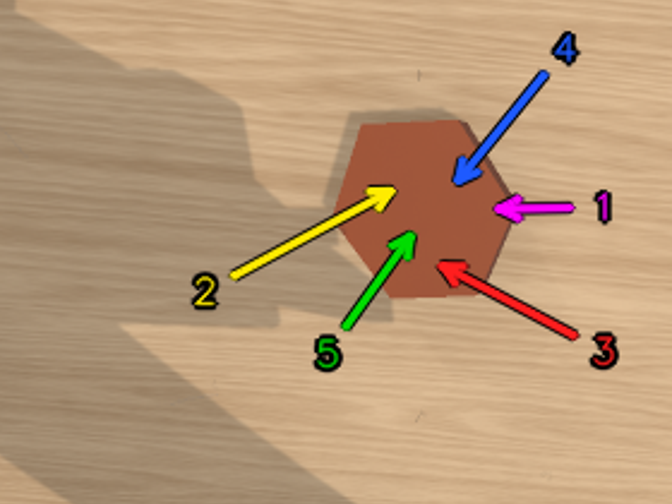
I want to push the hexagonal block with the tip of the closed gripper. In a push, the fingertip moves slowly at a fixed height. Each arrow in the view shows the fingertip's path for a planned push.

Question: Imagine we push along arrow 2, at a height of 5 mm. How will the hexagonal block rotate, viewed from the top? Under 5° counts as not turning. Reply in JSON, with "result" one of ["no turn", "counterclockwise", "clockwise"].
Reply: {"result": "clockwise"}

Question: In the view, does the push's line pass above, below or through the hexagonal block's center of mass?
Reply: Above it

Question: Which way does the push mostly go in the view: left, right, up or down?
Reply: right
